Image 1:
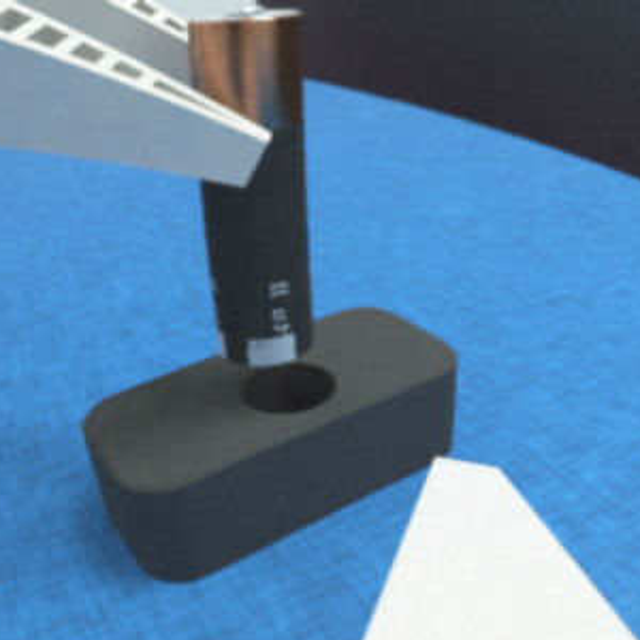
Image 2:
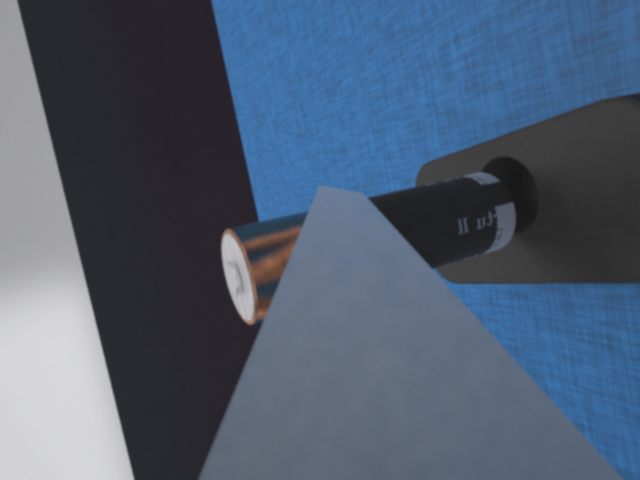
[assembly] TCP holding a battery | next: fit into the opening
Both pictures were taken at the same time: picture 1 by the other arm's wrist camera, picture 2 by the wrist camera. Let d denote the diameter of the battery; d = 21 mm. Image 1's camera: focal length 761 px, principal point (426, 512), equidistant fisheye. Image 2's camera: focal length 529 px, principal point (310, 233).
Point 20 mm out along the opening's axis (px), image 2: (450, 210)
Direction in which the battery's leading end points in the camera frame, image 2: [0.89, -0.22, 0.40]
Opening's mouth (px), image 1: (288, 387)
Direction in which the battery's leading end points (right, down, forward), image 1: [-0.03, 0.75, 0.66]
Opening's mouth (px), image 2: (506, 195)
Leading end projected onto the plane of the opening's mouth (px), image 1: (270, 386)
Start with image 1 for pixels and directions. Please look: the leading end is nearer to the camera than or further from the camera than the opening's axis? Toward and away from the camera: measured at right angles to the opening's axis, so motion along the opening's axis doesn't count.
Further
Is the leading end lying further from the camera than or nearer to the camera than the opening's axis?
Further
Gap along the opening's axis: 11.1 mm
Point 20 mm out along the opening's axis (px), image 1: (281, 306)
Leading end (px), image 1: (266, 343)
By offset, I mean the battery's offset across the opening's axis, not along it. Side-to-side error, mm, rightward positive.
-3.8 mm
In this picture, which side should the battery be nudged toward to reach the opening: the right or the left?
It should be nudged toward the right.
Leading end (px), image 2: (485, 211)
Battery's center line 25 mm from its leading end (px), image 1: (257, 236)
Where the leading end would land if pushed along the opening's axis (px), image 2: (516, 203)
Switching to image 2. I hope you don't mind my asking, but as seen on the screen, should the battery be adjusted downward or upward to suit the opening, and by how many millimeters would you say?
Upward, 2.7 mm
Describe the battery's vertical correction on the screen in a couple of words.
Move it up
